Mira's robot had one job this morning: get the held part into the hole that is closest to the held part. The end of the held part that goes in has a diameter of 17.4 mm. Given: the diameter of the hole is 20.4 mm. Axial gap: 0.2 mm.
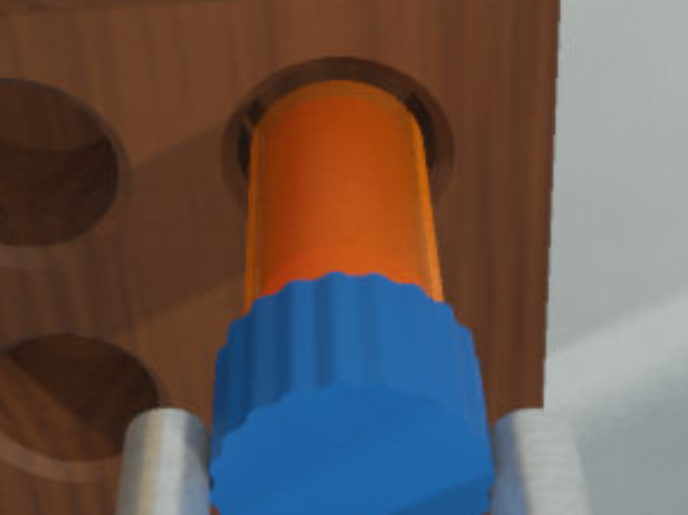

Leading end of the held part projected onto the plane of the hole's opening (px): (336,148)
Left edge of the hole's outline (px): (237,163)
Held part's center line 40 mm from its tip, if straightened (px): (348,429)
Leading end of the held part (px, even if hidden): (336,149)
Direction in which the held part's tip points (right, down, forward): [0.00, -0.61, 0.79]
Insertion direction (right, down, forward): [0.00, -0.61, 0.79]
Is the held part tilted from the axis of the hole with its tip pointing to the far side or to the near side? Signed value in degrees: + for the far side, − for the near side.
0.0
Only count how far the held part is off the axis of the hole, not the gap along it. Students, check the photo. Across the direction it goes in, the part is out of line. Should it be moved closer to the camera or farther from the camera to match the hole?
Farther
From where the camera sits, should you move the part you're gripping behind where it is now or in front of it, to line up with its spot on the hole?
Behind
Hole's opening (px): (337,158)
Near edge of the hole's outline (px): (333,71)
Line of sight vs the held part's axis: 33.6°
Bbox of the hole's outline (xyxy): [236, 71, 437, 238]
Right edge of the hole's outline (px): (437,154)
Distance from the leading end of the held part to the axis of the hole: 1.2 mm
